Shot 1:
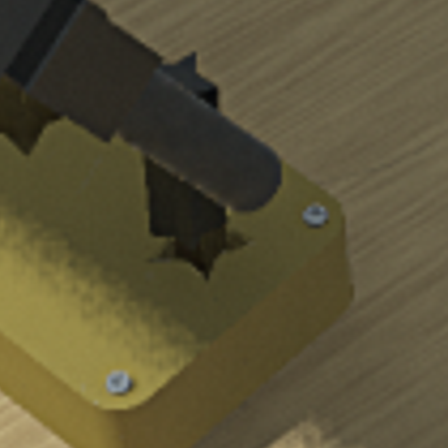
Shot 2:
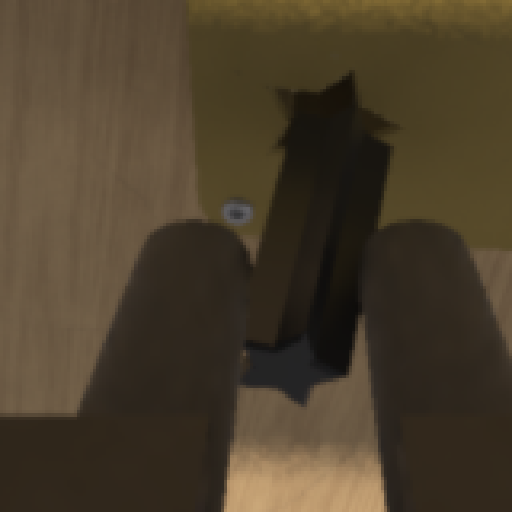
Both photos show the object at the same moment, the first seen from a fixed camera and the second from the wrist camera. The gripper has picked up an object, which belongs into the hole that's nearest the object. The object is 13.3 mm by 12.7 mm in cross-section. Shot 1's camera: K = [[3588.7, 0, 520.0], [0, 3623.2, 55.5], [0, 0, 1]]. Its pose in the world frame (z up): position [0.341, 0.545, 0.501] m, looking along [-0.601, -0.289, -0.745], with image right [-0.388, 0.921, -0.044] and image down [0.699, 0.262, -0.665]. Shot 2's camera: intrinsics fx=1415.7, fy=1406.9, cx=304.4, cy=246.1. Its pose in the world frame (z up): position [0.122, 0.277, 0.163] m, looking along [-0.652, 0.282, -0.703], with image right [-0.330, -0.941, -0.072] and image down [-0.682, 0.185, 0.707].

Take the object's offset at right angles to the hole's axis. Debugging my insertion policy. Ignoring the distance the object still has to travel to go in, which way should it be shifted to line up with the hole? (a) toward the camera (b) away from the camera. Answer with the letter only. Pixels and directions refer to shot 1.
a

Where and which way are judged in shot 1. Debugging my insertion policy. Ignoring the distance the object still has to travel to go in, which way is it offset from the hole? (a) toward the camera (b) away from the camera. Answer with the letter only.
b

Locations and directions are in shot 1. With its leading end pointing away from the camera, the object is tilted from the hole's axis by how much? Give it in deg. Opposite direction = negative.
5

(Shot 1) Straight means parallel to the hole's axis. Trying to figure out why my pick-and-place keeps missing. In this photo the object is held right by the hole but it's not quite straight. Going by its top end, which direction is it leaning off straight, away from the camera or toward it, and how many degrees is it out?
Toward the camera, 5°

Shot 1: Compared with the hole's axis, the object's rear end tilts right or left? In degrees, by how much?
Right, 3 degrees
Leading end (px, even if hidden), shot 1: [187, 222]
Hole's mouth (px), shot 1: [199, 238]
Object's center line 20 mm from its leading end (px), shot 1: [181, 153]
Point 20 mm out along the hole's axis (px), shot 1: [186, 162]
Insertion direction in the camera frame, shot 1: [0.04, 0.67, 0.75]
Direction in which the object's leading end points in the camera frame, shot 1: [-0.03, 0.61, 0.79]
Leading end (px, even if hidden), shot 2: [339, 138]
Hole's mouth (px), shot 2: [328, 124]
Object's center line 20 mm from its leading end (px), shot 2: [314, 245]
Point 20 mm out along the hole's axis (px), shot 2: [318, 230]
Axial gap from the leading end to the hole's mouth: 3 mm
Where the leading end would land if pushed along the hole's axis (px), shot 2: [341, 120]
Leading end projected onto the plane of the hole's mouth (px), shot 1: [189, 235]

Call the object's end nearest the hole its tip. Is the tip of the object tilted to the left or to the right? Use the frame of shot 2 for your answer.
The tip is tilted to the right.

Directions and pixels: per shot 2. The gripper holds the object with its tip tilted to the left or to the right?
The tip is tilted to the right.
